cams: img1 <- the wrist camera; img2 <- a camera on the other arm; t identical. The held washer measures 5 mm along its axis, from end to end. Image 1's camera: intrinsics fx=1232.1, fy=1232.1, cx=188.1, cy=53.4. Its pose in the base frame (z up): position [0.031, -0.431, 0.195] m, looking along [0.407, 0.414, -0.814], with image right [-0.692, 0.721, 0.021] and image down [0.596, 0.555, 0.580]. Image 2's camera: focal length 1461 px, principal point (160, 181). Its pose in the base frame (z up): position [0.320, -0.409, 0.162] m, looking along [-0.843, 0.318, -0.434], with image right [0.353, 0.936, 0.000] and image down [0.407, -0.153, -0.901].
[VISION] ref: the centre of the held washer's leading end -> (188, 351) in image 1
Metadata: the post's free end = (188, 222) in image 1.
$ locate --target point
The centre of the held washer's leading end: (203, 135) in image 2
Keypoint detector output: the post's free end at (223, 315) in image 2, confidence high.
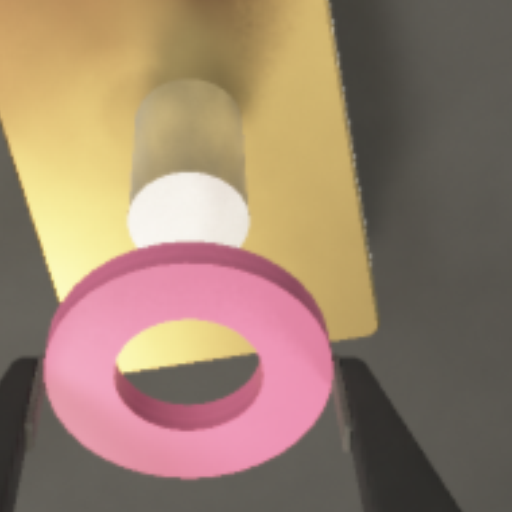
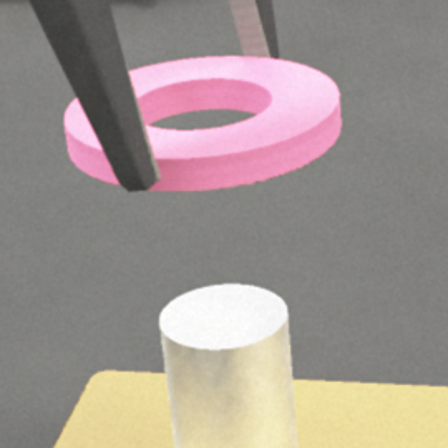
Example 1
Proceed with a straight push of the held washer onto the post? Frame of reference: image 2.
Yes. It's lined up and straight, so guide it straight on.
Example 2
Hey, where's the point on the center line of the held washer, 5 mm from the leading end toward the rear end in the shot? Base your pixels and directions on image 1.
(188, 375)
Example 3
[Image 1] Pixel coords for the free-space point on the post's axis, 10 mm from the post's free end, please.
(188, 259)
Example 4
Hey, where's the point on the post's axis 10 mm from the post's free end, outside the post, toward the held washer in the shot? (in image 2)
(217, 260)
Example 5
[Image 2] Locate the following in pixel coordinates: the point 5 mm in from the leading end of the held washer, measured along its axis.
(201, 104)
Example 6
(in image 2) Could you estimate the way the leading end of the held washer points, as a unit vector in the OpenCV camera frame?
[0.10, 0.91, 0.40]
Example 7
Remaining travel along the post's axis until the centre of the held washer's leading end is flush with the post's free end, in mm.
31.7 mm
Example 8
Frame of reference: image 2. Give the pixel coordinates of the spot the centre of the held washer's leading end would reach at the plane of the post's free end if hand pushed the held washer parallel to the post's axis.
(221, 315)
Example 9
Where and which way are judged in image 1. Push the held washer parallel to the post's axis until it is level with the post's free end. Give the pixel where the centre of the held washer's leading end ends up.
(188, 221)
